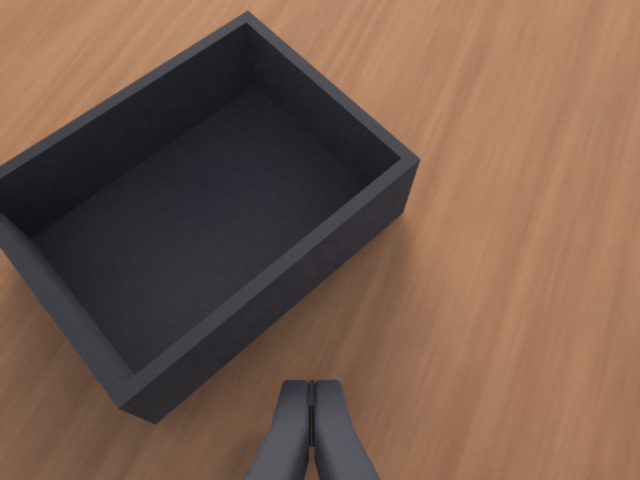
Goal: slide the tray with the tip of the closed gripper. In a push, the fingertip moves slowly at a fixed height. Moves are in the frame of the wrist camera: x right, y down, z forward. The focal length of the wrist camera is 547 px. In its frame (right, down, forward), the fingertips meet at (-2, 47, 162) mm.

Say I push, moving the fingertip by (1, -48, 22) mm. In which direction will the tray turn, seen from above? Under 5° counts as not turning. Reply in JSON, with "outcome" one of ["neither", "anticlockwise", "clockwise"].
{"outcome": "anticlockwise"}

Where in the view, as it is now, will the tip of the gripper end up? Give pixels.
(314, 239)

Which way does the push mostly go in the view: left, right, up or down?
up
